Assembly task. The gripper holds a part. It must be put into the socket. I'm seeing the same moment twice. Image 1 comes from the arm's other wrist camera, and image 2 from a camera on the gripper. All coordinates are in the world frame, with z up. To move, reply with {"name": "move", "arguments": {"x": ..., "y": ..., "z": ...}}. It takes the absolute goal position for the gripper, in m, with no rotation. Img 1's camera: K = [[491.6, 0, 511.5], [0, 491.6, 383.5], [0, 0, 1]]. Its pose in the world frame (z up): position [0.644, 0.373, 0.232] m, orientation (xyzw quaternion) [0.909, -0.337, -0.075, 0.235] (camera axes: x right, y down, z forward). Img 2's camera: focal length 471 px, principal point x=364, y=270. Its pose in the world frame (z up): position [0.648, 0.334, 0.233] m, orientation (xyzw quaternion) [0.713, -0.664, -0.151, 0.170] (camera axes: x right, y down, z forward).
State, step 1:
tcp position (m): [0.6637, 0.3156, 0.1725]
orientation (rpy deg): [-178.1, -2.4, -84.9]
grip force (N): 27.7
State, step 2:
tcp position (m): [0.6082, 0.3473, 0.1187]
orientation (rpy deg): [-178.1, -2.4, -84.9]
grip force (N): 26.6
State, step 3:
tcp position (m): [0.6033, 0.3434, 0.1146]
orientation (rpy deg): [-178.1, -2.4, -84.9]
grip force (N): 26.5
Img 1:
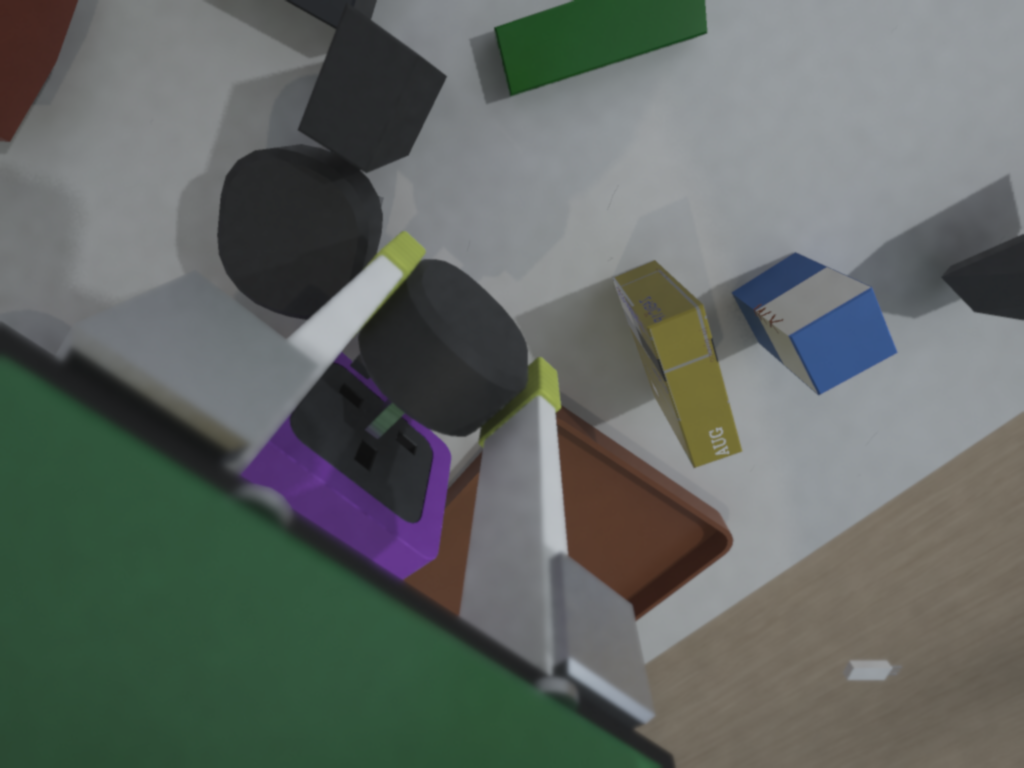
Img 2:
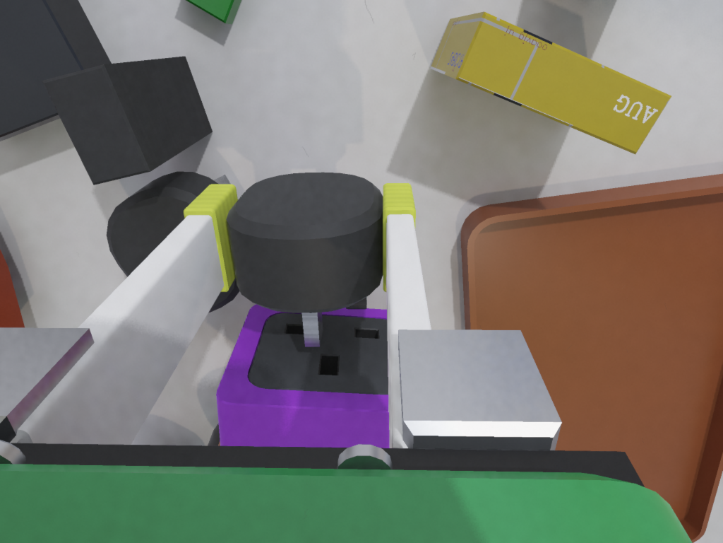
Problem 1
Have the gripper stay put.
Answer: {"name": "move", "arguments": {"x": 0.6033, "y": 0.3434, "z": 0.1146}}

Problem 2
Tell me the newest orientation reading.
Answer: [-178.1, -2.4, -84.9]

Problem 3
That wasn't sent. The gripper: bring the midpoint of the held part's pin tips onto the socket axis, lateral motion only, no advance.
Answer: {"name": "move", "arguments": {"x": 0.6033, "y": 0.3392, "z": 0.1146}}
